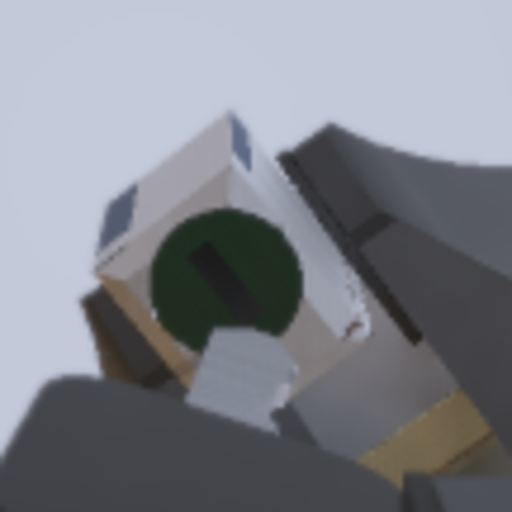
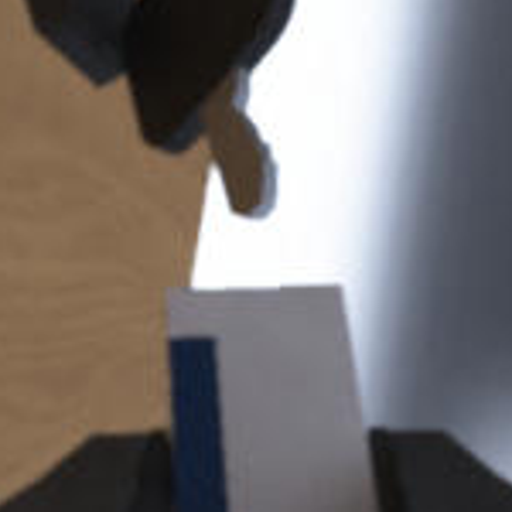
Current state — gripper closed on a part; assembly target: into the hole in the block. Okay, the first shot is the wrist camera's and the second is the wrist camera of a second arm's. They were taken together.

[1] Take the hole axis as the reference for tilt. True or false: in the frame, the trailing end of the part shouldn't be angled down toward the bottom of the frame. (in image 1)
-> True

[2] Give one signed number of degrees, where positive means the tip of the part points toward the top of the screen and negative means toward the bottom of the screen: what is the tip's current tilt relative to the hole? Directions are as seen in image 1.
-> 3

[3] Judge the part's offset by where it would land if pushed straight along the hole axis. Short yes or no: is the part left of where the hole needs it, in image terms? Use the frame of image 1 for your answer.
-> No

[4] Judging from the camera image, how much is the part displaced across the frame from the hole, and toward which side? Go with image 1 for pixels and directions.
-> 2.8 mm toward the right

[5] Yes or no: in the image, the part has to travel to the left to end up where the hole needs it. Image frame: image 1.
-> Yes

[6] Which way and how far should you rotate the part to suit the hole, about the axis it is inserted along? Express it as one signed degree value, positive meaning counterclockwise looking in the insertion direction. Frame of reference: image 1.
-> -34°

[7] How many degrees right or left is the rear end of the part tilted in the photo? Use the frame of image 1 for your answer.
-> 7° left.
